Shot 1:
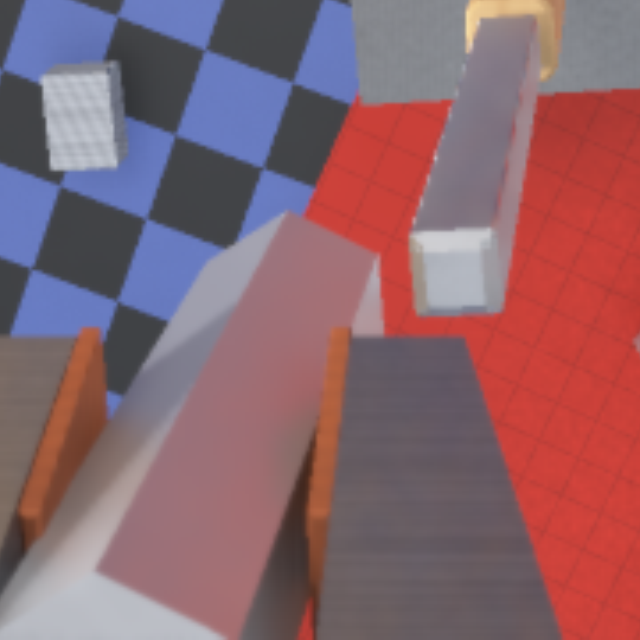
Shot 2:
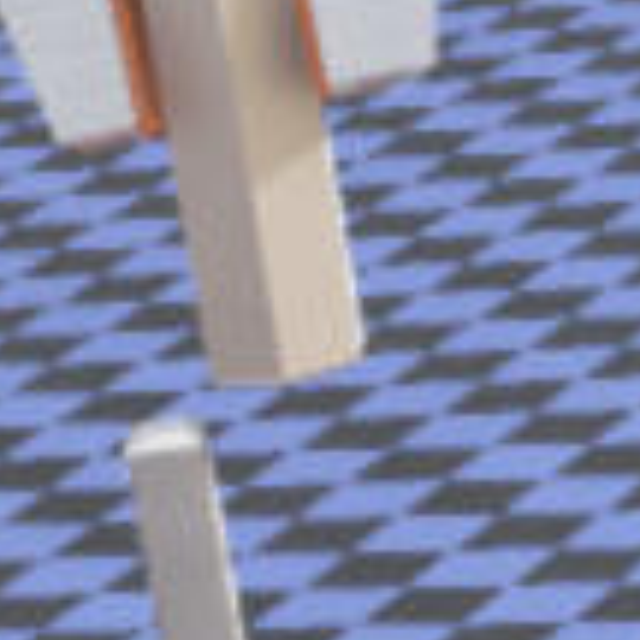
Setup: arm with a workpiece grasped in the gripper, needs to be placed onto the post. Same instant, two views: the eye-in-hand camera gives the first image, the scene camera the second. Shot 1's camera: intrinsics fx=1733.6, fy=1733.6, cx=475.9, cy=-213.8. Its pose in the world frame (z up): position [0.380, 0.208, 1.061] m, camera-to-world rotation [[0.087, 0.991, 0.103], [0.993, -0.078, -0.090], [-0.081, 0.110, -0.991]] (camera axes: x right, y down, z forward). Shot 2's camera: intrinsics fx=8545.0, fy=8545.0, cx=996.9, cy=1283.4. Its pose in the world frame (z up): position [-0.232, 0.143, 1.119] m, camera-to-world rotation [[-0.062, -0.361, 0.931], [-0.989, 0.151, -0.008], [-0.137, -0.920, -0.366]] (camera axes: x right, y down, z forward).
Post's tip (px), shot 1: [454, 279]
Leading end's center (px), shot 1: [296, 304]
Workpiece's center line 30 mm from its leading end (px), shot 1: [191, 537]
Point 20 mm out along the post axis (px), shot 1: [422, 410]
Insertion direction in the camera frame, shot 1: [0.08, -0.11, 0.99]
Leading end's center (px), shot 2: [288, 362]
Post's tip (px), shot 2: [162, 426]
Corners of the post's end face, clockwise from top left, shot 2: [131, 422], [196, 412], [194, 430], [129, 439]
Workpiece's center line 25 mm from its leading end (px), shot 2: [234, 55]
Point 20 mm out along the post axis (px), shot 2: [118, 182]
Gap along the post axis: 3.6 mm
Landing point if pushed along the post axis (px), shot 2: [295, 406]
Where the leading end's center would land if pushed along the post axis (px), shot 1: [306, 284]

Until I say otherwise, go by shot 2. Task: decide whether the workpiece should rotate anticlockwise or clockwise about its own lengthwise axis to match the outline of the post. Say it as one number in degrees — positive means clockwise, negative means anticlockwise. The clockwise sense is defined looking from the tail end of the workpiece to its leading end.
-0.8

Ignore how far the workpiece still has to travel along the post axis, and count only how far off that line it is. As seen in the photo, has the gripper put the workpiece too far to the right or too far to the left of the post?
It has put it too far to the right.

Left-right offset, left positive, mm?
-10.6 mm

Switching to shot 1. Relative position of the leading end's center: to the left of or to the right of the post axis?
Left

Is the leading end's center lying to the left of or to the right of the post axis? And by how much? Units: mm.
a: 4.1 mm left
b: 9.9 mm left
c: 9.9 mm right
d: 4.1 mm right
b
